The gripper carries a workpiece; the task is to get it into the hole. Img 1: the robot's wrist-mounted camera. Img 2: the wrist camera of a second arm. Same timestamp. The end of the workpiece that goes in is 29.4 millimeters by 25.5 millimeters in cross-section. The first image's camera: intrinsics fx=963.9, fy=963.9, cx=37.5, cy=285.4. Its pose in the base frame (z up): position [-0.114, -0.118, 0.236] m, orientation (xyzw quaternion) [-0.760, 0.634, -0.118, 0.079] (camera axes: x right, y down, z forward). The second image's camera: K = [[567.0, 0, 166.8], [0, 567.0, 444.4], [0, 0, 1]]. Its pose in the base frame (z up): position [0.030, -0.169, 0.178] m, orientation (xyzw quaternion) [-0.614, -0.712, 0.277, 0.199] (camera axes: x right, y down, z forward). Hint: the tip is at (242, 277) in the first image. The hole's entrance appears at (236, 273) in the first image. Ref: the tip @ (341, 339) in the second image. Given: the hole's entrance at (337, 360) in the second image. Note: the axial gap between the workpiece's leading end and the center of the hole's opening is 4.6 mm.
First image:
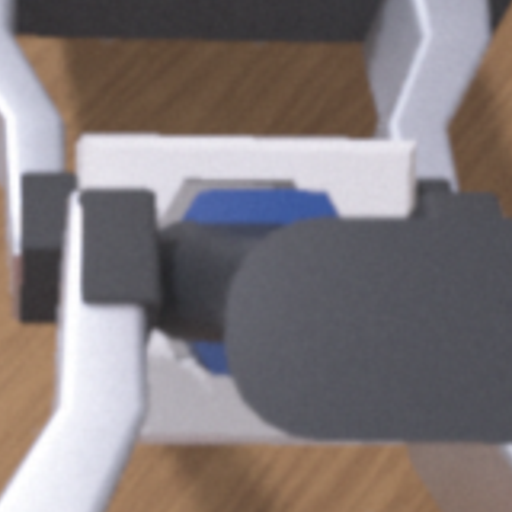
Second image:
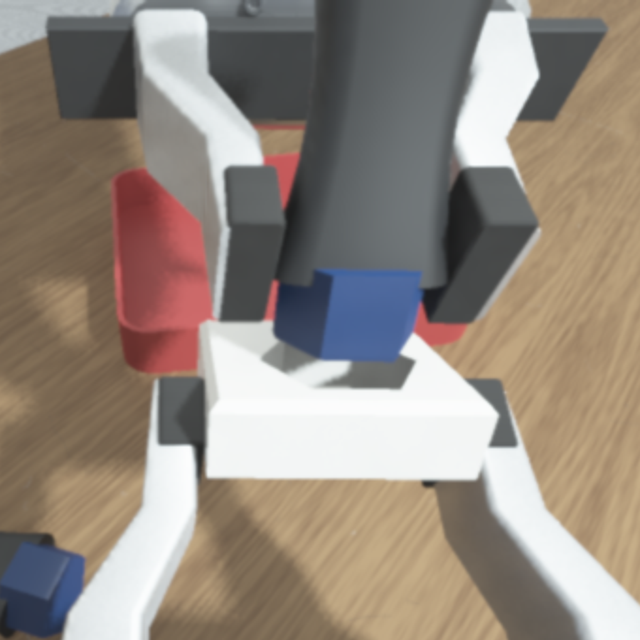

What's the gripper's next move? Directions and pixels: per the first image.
It's lined up and straight, so slide it straight in.
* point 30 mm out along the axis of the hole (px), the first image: (290, 286)
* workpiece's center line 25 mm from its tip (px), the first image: (286, 288)
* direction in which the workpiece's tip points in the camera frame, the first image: [-0.01, -0.06, 1.00]
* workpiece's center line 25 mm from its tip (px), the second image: (364, 211)
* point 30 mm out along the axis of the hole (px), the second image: (363, 209)
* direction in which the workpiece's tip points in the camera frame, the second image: [-0.01, 0.86, 0.51]
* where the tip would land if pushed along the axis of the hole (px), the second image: (337, 359)
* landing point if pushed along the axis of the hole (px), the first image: (235, 275)

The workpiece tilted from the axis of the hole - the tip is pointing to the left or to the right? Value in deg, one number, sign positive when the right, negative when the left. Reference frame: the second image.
-1
